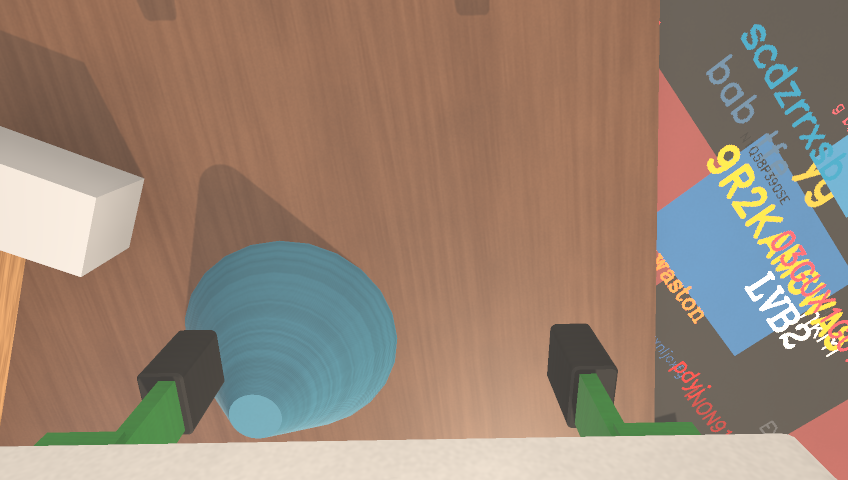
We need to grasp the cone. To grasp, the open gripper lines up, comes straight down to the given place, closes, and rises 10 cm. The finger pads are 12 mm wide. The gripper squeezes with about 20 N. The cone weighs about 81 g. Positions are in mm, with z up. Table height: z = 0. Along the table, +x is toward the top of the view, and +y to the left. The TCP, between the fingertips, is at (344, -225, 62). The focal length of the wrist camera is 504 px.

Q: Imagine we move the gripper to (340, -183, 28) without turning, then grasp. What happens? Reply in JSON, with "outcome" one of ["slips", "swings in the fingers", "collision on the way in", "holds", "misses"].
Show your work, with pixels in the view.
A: Open fingertips: (128, 307) and (385, 303)
Their height above the table: 28 mm
Way in: clear.
Between the pads: nothing. They close 4 mm to the side of it.
Answer: {"outcome": "misses"}

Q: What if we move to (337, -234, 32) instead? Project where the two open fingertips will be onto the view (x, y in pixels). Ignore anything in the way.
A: (292, 323) and (554, 318)

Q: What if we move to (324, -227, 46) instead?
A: (259, 384) and (536, 380)
